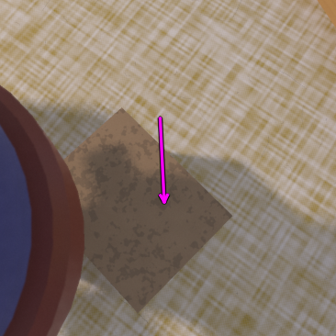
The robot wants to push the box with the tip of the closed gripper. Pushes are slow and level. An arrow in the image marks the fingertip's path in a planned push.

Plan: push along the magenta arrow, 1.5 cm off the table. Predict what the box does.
It slides, and turns clockwise by about 25° (seen from above).
